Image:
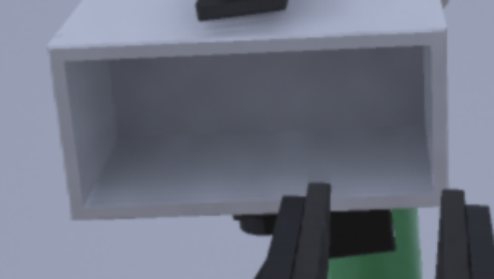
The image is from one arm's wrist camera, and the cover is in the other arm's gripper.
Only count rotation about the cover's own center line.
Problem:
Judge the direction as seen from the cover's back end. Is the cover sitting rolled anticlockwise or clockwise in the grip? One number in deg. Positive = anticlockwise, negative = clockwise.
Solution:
+5

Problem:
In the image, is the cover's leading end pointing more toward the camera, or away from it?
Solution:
toward
